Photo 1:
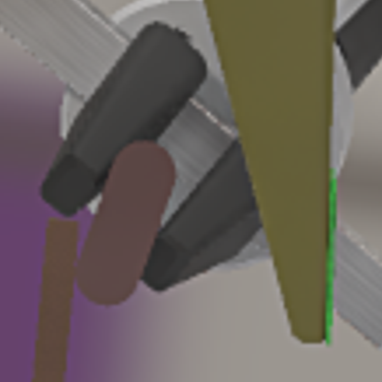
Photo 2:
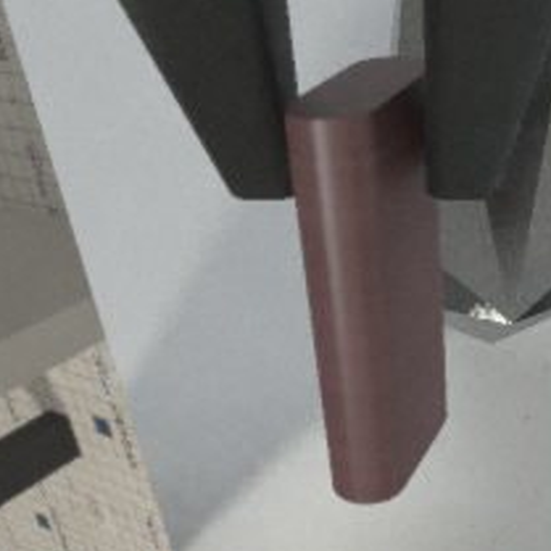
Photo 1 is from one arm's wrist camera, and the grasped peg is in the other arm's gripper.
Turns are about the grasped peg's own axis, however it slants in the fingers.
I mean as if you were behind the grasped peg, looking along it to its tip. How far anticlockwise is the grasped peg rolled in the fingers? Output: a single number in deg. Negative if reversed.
-19.4
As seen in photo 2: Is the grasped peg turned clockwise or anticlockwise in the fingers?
Clockwise
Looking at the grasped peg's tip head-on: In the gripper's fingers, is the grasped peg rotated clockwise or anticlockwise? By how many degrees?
Anticlockwise, 19.4 deg
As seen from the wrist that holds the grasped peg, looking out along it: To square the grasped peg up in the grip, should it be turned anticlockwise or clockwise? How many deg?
Anticlockwise, 19.4 deg
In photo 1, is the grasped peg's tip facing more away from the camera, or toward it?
Toward
